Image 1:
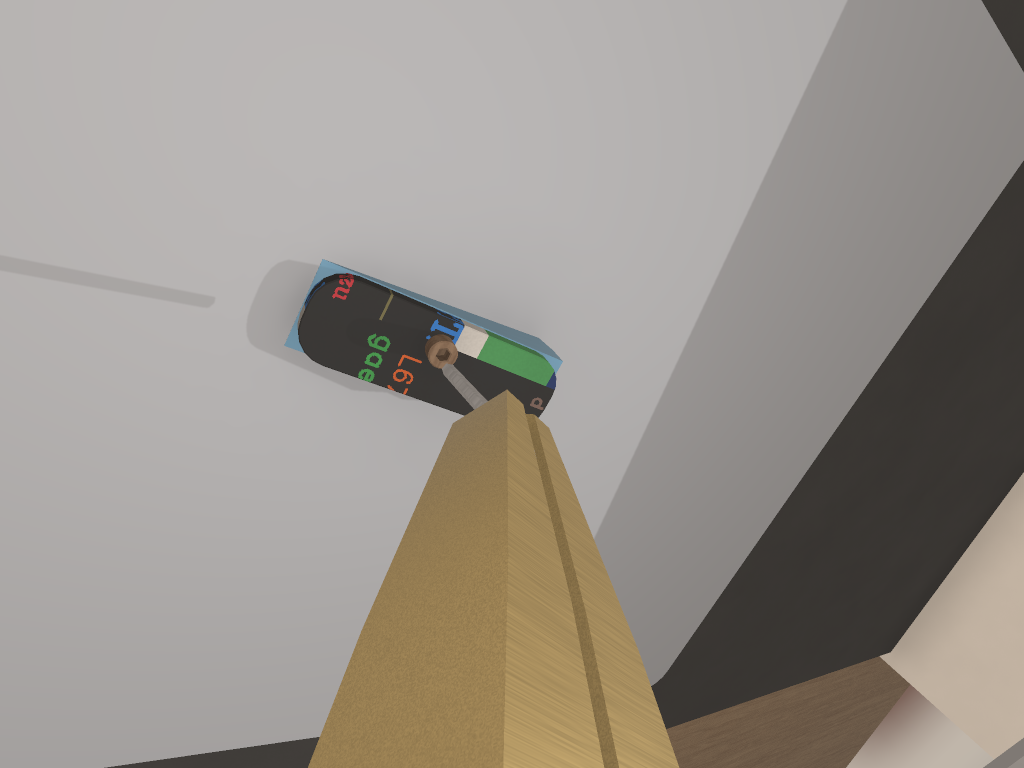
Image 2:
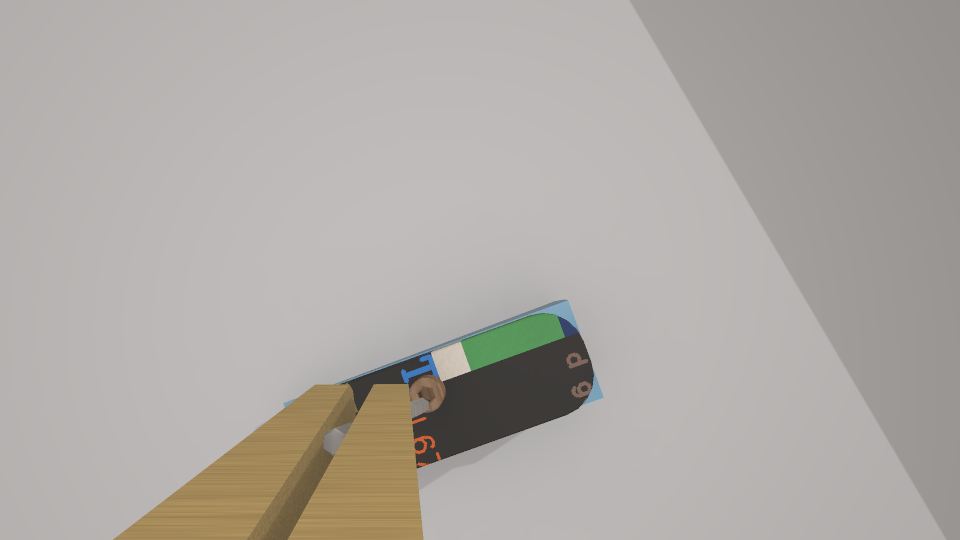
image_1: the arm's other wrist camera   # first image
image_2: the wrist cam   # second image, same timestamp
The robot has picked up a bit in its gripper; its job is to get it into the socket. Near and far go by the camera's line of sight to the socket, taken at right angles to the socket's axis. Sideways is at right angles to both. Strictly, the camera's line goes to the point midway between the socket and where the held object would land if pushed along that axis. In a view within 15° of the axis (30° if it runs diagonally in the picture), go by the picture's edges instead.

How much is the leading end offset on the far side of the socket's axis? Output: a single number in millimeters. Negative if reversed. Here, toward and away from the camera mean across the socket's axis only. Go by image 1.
0.6
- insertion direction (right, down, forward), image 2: [0.04, 0.03, 1.00]
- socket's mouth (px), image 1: (443, 355)
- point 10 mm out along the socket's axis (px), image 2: (419, 403)
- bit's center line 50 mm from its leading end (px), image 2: (358, 431)
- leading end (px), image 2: (422, 405)
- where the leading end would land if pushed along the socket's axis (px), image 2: (427, 399)
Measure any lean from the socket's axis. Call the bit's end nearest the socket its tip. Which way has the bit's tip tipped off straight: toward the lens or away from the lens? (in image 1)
Away from the lens, by 5°.
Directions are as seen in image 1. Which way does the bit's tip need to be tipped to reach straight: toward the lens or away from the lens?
Toward the lens, by 5°.
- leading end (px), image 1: (447, 369)
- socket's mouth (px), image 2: (425, 395)
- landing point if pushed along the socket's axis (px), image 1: (442, 358)
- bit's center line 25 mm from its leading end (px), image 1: (474, 398)
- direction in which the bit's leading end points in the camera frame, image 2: [0.08, 0.15, 0.98]
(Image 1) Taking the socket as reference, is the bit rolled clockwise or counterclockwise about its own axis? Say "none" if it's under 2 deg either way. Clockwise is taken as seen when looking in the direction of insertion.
clockwise
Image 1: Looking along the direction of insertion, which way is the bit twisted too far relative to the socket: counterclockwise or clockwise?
clockwise
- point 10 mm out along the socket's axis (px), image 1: (450, 369)
